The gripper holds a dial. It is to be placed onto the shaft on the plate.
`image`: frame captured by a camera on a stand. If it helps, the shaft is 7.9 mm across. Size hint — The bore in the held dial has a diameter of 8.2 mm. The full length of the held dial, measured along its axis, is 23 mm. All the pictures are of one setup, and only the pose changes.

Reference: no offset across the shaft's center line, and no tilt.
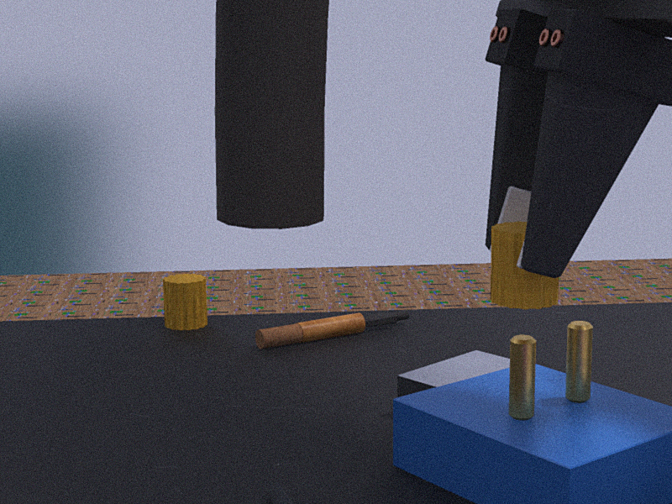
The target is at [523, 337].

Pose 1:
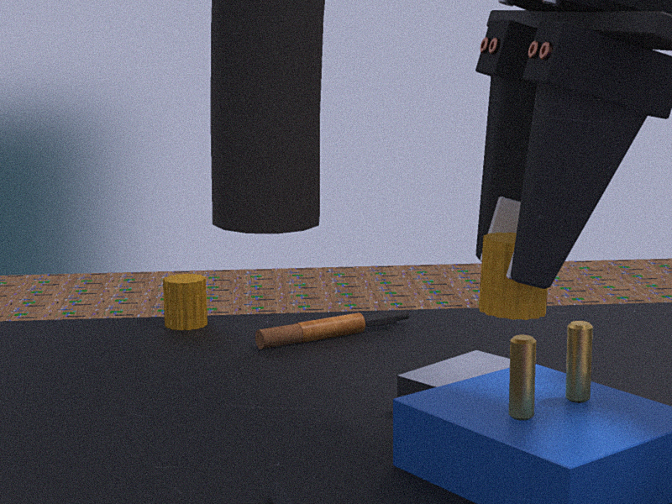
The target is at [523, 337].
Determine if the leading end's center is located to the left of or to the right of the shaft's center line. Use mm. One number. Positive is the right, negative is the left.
-4

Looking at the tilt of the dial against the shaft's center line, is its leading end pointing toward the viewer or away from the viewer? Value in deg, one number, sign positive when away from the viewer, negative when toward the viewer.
-1

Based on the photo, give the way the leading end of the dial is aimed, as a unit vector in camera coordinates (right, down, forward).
[-0.05, 0.98, 0.19]

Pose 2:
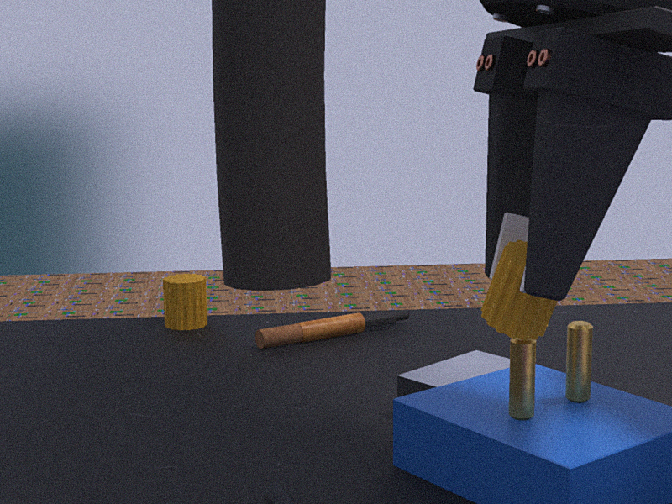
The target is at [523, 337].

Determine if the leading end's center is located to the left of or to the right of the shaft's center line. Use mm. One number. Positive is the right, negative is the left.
-3

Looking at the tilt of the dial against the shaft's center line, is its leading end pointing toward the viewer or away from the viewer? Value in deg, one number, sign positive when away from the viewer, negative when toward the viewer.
15

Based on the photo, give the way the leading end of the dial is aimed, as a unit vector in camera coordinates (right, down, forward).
[-0.25, 0.84, 0.48]

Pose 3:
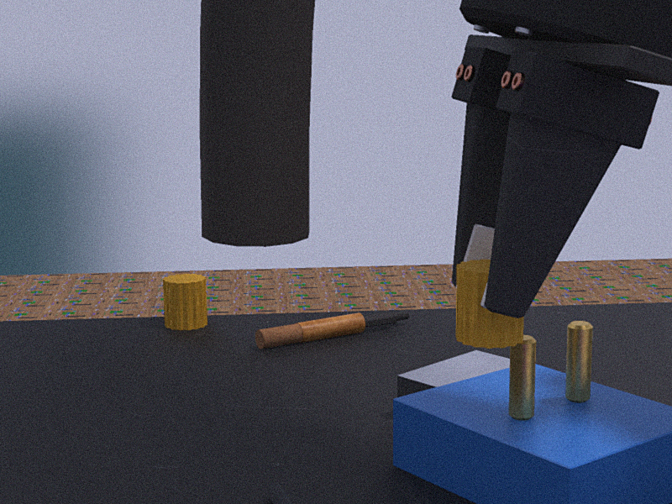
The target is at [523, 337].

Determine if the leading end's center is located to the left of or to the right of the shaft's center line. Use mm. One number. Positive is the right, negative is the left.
-10

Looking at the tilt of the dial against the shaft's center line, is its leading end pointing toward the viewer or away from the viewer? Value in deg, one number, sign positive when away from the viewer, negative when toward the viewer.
0

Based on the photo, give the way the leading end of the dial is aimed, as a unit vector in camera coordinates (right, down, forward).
[0.01, 0.98, 0.21]

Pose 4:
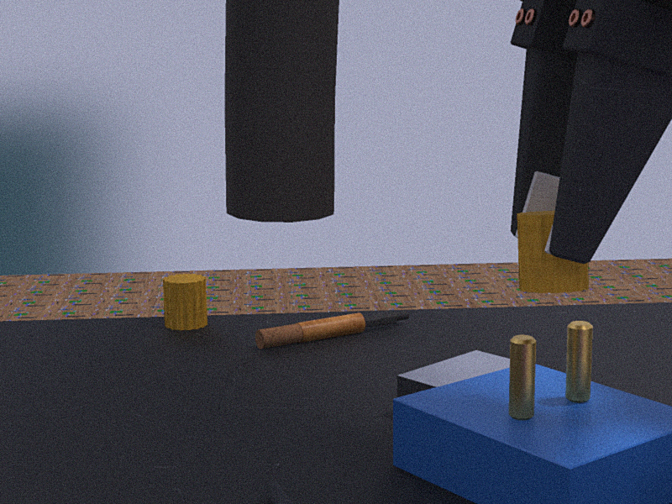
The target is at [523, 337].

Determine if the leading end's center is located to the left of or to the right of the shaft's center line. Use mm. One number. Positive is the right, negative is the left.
9

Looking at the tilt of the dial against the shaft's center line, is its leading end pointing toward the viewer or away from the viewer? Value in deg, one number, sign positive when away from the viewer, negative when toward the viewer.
-6

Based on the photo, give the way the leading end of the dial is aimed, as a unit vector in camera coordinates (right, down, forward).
[0.04, 1.00, 0.09]

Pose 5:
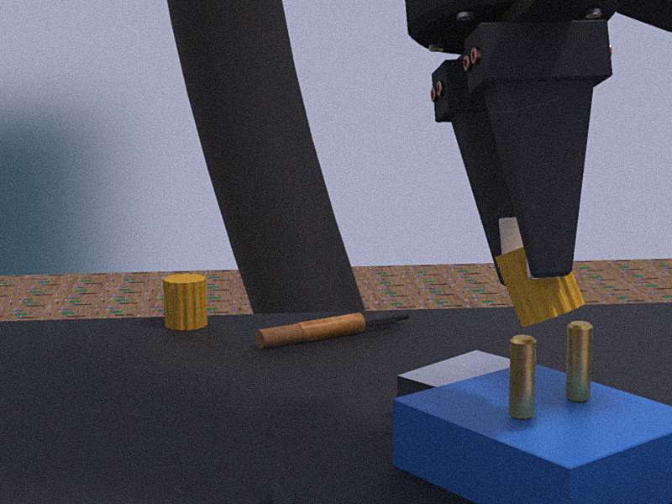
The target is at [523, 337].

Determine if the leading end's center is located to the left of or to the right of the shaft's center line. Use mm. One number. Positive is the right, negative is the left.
9

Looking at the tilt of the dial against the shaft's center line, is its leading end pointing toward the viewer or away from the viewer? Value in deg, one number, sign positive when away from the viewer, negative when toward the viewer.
-10

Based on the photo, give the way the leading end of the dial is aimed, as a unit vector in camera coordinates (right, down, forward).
[0.36, 0.93, -0.04]

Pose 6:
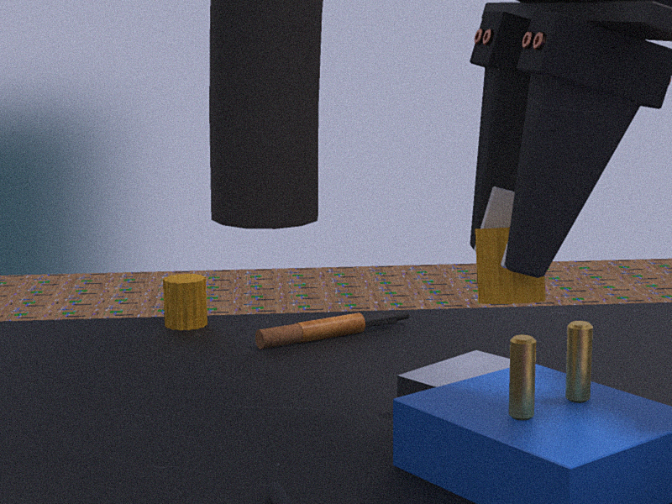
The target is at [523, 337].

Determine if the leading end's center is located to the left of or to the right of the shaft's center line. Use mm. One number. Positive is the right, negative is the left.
-4

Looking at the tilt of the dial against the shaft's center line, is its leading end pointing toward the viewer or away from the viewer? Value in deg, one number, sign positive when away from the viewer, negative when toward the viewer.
-11

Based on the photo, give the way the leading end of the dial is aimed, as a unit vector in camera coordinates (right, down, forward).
[0.04, 1.00, 0.01]
